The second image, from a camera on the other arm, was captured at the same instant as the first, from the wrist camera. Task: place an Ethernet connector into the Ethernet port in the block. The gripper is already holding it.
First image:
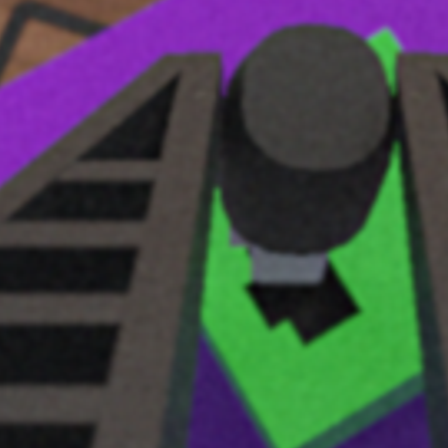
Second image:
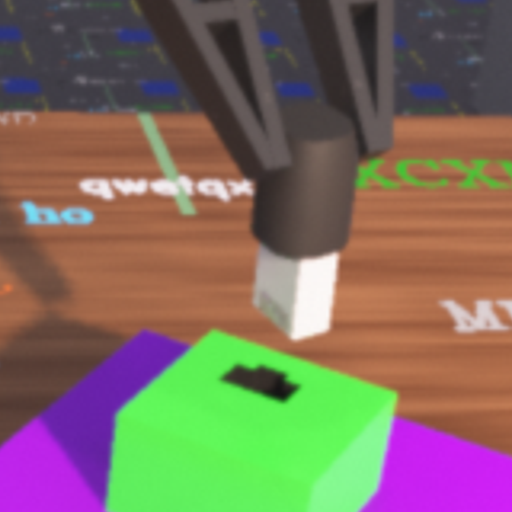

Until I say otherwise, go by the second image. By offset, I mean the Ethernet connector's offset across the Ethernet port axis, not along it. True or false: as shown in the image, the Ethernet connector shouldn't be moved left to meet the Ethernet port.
False

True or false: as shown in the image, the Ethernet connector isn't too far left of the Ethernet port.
True

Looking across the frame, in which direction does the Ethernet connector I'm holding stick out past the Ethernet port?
To the right.

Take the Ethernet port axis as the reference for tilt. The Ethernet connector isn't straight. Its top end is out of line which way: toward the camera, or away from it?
toward

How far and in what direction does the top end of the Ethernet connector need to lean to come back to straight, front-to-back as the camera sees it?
5° away from the camera

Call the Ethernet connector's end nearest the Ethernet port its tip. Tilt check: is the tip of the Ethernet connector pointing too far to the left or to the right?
right

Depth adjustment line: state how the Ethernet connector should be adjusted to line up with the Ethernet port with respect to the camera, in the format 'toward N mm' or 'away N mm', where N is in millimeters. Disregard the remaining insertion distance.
away 1 mm

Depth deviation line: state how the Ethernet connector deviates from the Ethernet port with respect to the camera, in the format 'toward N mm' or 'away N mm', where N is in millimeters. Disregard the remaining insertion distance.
toward 1 mm

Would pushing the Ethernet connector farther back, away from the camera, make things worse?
No

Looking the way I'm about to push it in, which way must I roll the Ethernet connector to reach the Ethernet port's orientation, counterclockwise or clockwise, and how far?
Counterclockwise, 31°.
